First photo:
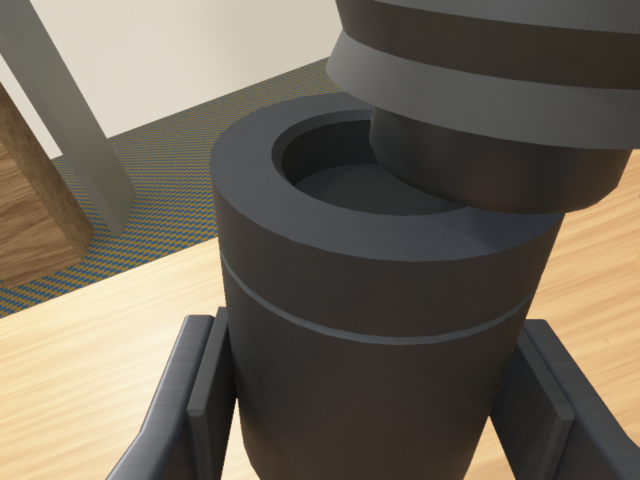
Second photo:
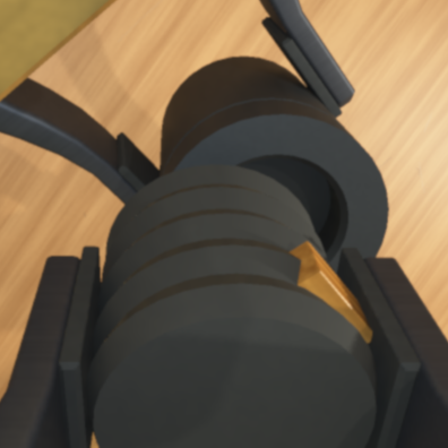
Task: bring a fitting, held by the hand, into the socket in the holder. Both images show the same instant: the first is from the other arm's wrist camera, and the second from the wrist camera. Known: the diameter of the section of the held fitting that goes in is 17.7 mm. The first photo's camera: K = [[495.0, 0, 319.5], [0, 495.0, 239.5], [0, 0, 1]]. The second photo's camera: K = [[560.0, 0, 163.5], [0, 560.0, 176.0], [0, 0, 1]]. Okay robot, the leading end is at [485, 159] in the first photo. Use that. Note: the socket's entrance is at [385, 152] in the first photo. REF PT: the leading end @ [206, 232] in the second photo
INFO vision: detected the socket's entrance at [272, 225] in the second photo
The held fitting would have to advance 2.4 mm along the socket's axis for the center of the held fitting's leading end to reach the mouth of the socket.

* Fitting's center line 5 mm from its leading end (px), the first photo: [502, 92]
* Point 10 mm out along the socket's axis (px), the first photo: [399, 31]
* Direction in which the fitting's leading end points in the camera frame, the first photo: [-0.06, 0.84, 0.53]
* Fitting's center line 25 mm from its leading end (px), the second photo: [228, 387]
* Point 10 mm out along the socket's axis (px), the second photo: [287, 265]
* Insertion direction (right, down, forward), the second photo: [0.01, -0.39, 0.92]
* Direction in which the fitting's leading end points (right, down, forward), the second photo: [-0.01, -0.46, 0.89]
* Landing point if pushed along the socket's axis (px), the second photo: [205, 223]
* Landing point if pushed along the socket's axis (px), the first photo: [478, 187]
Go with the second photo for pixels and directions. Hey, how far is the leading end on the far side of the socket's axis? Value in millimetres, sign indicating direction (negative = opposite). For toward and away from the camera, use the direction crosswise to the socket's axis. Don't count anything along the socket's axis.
-2.5
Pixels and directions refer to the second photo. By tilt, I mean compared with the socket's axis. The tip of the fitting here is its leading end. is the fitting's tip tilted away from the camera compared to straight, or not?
no
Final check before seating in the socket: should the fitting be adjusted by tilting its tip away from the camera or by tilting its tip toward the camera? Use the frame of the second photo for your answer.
It should be adjusted by tilting its tip 4.4° away from the camera.
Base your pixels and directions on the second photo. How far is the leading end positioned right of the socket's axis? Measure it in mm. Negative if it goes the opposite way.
-8.4
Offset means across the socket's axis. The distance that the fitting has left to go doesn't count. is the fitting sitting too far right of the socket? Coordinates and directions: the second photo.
no
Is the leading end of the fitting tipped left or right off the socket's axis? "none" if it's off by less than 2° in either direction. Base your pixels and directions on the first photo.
none
